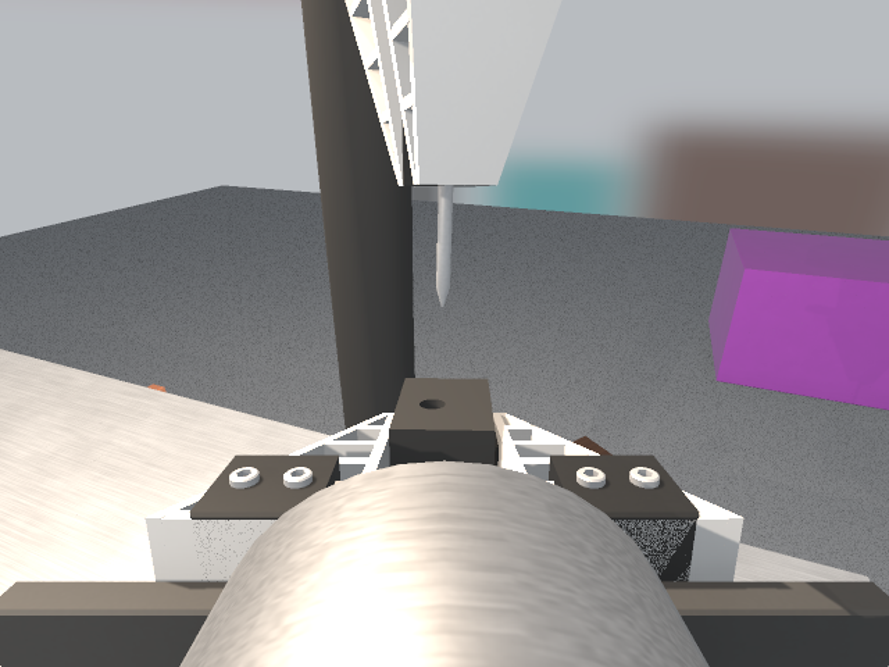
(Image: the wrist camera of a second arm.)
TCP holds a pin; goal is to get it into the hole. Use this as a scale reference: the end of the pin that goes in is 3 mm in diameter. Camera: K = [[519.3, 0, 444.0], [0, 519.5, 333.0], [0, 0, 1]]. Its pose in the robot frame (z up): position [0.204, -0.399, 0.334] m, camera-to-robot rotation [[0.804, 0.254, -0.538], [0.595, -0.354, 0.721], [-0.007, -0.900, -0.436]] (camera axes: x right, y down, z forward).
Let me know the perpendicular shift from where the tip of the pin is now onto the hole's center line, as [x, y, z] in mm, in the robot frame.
[-0.3, -3.4, 0.6]
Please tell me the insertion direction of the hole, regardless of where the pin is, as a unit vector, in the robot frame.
[0.11, -0.17, -0.98]
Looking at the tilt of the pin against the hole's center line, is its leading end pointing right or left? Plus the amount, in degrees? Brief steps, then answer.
Leading end at (442, 306)
20 mm back along its center line: (445, 214)
If it were straight, that would be at (442, 213)
The difference has a component of 2.6 px right
At about 4.81 px/mm, that's 2.6 / 4.81 = 0.5 mm
Its rear end leans asin(0.5 / 20) = 1° that way, so its leading end points left
Answer: left, 1°
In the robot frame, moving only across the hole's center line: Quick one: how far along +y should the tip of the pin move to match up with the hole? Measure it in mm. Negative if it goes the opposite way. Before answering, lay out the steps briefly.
Move right ≈ -2.3 mm, along [0.80, 0.61, -0.01]
Move to the far side ≈ -2.6 mm, along [-0.60, 0.78, -0.20]
y: -2.3 × 0.61 + -2.6 × 0.78 = -3.4 mm
Answer: -3.4
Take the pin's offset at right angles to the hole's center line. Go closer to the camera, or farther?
Closer.
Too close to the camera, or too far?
Too far.
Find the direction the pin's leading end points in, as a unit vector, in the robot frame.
[0.02, -0.09, -1.00]
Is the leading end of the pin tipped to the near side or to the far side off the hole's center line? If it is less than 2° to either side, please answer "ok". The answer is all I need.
far side
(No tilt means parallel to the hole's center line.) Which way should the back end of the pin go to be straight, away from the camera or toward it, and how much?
Away from the camera, 7 degrees.
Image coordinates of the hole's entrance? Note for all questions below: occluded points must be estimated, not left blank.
(432, 404)
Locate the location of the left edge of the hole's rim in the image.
(419, 404)
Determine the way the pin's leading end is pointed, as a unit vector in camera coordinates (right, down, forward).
[-0.03, 0.93, 0.36]
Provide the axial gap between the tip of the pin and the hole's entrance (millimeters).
21.7 mm
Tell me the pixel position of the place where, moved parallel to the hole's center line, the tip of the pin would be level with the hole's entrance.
(442, 399)
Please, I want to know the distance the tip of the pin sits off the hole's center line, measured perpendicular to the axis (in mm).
3.5 mm
